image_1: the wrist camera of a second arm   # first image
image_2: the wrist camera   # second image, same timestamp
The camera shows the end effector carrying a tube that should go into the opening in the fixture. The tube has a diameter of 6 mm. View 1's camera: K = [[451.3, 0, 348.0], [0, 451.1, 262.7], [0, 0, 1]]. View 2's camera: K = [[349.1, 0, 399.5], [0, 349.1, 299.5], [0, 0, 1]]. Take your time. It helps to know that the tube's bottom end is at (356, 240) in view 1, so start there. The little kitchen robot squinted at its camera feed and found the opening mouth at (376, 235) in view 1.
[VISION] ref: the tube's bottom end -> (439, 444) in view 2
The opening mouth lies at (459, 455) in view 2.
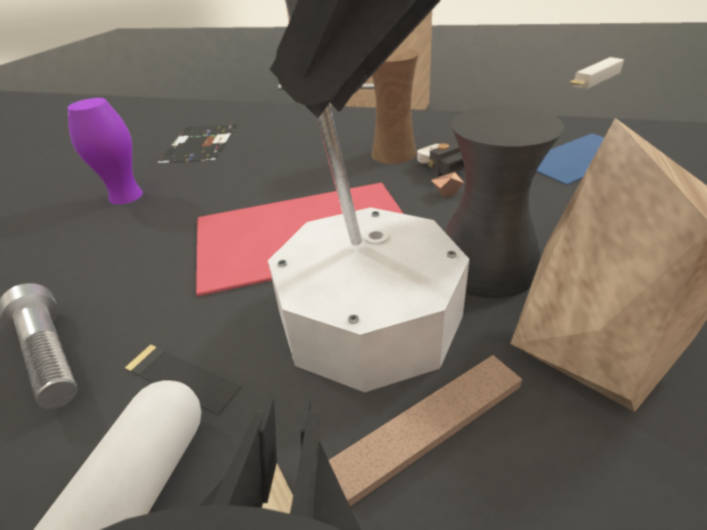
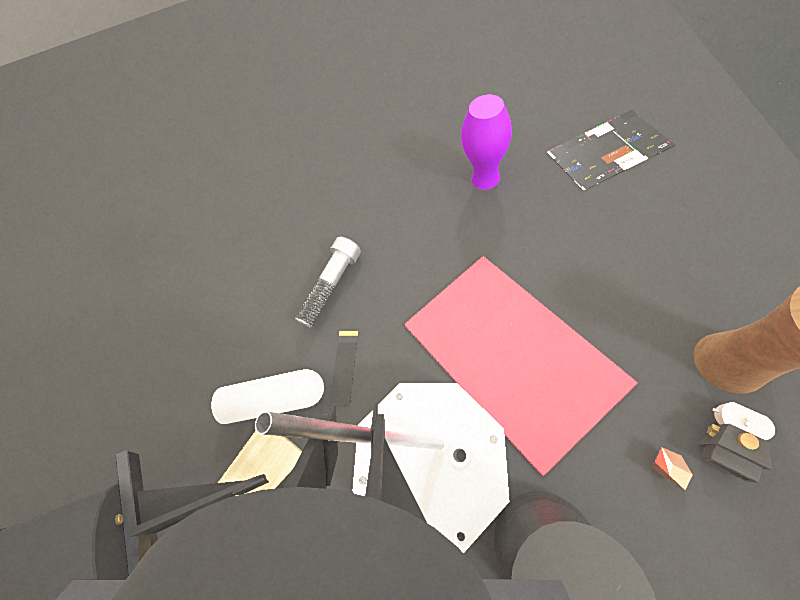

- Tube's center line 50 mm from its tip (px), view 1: (335, 160)
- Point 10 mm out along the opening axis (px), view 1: (375, 218)
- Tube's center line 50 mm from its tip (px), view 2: (401, 439)
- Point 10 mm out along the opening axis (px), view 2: (458, 455)
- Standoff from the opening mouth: 2.4 mm
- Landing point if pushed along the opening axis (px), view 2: (440, 444)
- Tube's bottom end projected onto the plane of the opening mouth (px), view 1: (356, 244)
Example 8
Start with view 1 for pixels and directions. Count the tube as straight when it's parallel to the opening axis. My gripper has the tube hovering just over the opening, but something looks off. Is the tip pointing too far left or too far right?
Too far right.
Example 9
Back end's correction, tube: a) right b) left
a
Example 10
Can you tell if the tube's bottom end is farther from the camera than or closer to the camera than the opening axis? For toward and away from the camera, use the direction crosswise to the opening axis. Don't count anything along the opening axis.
Closer
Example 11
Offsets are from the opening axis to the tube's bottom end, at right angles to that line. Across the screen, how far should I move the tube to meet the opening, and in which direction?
10.0 mm to the right
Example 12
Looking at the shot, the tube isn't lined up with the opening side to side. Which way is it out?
Left
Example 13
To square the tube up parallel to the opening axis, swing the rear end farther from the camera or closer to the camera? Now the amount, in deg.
Farther, 13°
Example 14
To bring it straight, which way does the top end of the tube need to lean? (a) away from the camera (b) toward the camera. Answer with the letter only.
a
